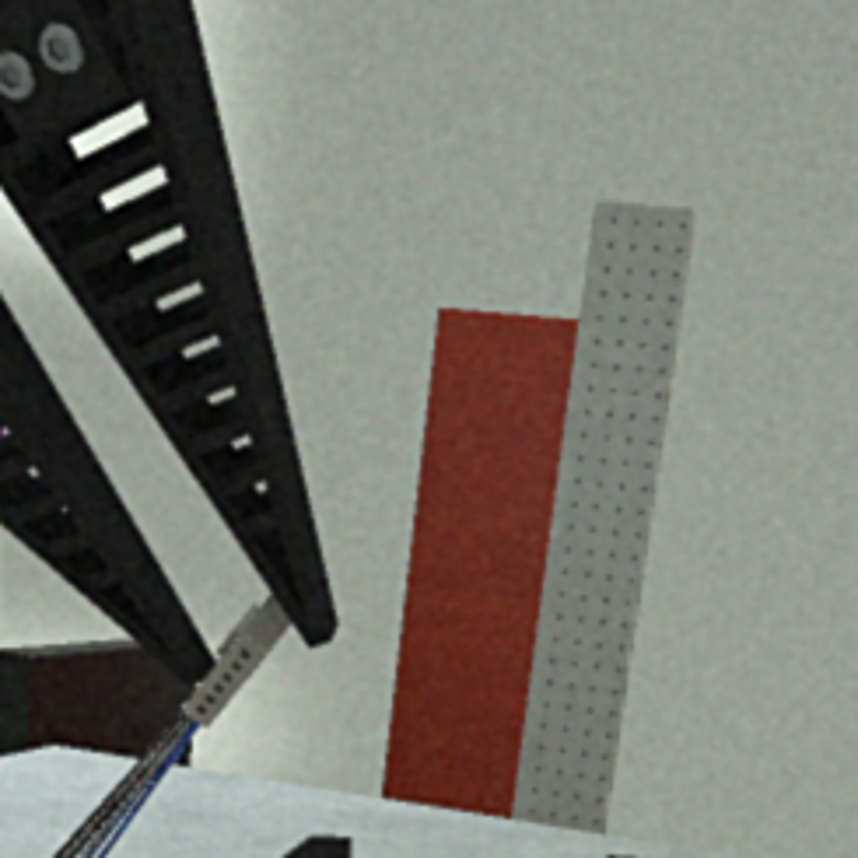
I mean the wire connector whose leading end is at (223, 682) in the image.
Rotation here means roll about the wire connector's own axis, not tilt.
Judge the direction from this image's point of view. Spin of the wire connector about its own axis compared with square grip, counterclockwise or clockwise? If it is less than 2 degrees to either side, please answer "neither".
counterclockwise
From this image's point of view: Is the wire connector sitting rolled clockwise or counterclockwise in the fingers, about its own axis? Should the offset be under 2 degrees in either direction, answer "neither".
counterclockwise
